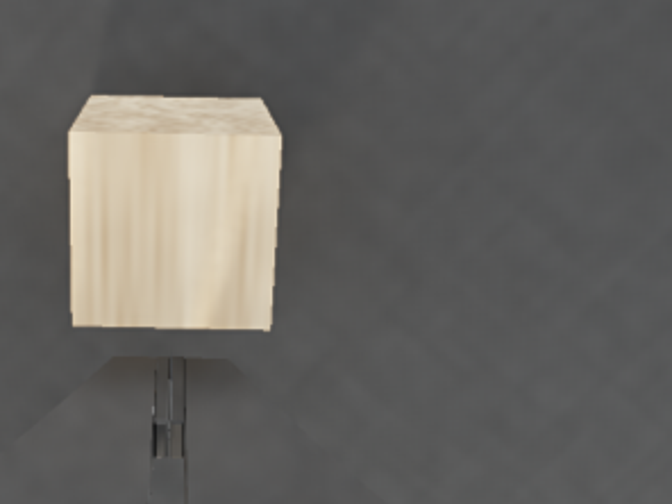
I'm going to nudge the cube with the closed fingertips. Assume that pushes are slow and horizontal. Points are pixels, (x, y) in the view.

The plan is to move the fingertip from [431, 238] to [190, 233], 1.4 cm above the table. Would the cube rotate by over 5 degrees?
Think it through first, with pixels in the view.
In the view, it goes mostly left.
The center of mass is at [173, 203].
The push's line passes below the center of mass.
Pushing left, below the center of mass, turns it clockwise.
Answer: Yes
